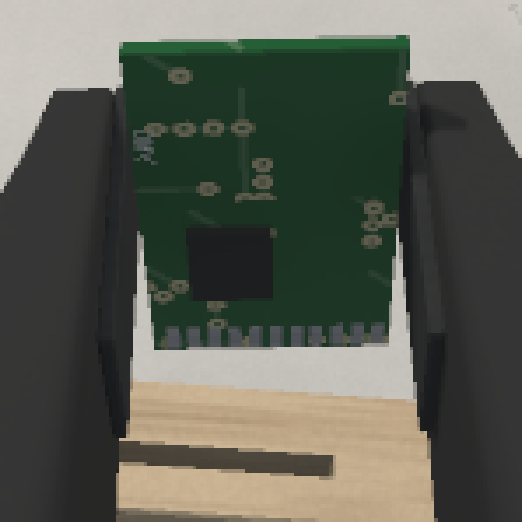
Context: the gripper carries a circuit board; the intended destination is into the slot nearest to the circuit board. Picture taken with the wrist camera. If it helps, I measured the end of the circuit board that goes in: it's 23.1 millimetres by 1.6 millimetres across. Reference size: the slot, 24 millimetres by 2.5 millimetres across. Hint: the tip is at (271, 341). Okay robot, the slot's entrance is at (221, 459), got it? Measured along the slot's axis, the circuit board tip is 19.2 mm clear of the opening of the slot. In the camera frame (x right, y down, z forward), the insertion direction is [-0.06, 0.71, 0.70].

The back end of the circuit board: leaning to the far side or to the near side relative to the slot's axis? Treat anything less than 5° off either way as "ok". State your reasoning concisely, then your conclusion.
Tip at (271, 341)
30 mm back along its center line: (266, 148)
If it were straight, that would be at (296, 156)
The difference has a component of 5.2 px to the far side
At about 9.3 px/mm, that's 5.2 / 9.3 = 0.6 mm
Its back end leans asin(0.6 / 30) = 1° that way, so its tip points to the near side
Answer: ok
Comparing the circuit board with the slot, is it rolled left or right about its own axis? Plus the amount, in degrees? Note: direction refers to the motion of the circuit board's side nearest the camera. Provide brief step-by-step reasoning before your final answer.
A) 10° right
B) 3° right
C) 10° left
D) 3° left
Across its tip, its midline runs from (155, 344) to (387, 339)
Matched to the slot, that would run from (155, 338) to (387, 344)
So it's rolled about 3° right
Answer: B
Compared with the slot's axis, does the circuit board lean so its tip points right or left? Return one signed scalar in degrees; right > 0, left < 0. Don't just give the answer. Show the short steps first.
Tip at (271, 341)
30 mm back along its center line: (266, 148)
If it were straight, that would be at (296, 156)
The difference has a component of 30.5 px left
At about 11.72 px/mm, that's 30.5 / 11.72 = 2.6 mm
Its back end leans asin(2.6 / 30) = 5° that way, so its tip points right
Answer: +5
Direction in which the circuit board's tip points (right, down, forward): [0.02, 0.73, 0.68]
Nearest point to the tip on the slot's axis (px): (231, 366)
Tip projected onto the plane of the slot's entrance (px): (258, 435)
